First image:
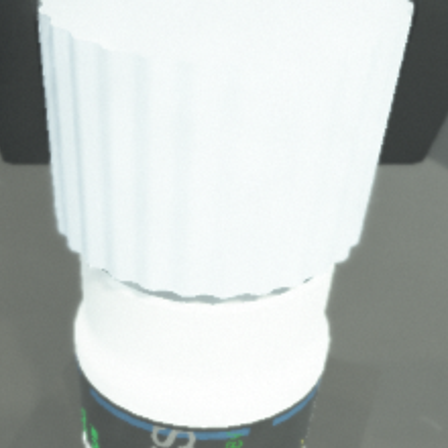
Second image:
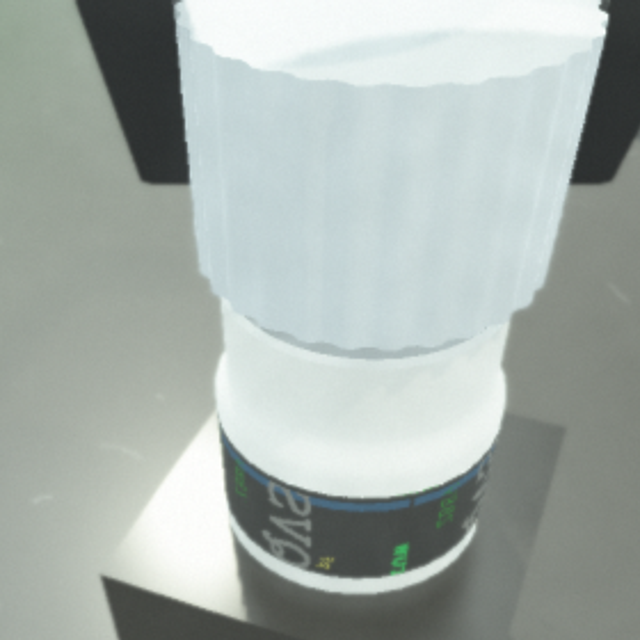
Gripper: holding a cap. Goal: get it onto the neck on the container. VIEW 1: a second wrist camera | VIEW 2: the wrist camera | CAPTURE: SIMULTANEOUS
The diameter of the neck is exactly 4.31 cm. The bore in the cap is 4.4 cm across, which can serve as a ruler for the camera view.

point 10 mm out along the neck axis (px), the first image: (212, 173)
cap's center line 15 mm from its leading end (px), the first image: (214, 114)
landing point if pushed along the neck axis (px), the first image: (206, 232)
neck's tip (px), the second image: (367, 274)
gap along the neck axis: 4.1 mm
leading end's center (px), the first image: (207, 209)
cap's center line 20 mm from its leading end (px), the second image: (381, 98)
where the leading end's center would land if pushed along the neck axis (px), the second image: (369, 273)
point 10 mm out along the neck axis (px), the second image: (371, 208)
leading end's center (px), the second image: (371, 247)
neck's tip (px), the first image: (207, 231)
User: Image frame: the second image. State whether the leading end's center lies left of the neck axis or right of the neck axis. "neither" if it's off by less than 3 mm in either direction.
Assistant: neither
